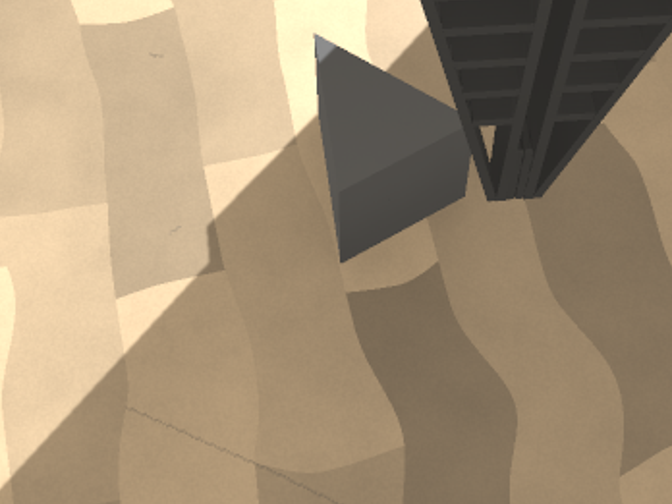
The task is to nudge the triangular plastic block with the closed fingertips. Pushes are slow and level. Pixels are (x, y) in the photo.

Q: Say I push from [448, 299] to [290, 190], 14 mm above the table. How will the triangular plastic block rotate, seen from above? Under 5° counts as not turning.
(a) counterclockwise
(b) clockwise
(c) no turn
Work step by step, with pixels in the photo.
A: In the photo, it goes mostly left.
The center of mass is at [374, 152]. Projected to the push's height, it's at [374, 160].
The push's line passes below the center of mass.
Pushing left, below the center of mass, turns it clockwise.
Answer: b
